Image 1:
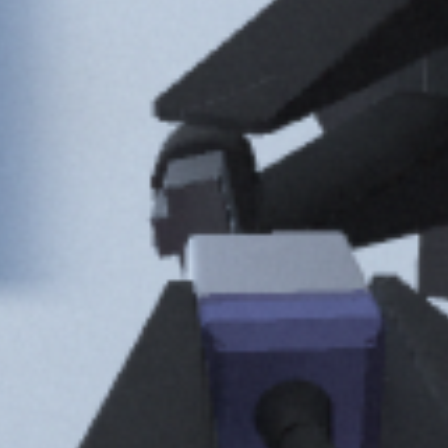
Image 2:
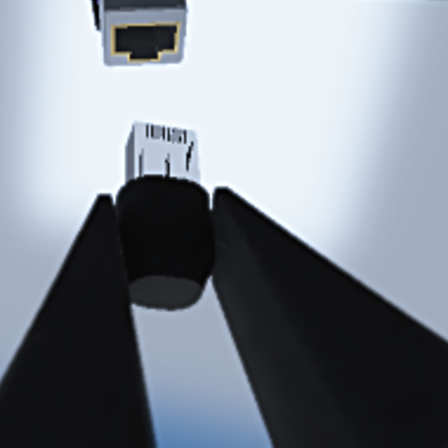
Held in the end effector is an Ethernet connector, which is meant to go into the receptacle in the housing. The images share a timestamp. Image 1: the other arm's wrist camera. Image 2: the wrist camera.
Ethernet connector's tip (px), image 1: (201, 229)
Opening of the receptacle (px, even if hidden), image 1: (265, 307)
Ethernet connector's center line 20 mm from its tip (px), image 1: (207, 191)
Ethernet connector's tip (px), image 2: (160, 137)
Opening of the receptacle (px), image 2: (145, 38)
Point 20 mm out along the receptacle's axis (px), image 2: (155, 115)
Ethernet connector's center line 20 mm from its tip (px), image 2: (163, 222)
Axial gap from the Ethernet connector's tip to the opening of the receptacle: 21 mm
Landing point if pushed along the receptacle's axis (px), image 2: (149, 57)
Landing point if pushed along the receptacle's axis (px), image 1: (213, 298)

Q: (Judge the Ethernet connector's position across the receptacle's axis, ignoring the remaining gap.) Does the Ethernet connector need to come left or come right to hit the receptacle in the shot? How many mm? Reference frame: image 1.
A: Right, 5 mm

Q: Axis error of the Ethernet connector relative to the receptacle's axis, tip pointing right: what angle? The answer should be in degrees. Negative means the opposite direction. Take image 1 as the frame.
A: -4.4

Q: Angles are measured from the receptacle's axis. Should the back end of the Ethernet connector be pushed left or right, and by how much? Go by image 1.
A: Left, 4.4°

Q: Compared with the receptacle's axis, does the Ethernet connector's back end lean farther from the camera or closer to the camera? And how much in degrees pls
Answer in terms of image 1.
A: 6.2 degrees farther

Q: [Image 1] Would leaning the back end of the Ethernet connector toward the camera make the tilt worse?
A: No

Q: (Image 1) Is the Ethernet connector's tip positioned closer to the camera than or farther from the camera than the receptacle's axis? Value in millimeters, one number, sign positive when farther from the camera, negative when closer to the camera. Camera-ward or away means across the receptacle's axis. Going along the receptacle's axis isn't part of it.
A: -2

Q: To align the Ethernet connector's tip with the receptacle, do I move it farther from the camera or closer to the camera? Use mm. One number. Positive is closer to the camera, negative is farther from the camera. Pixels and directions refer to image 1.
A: -2

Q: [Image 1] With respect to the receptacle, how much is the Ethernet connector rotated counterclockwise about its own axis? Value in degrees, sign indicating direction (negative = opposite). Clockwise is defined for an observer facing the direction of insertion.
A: -12.8
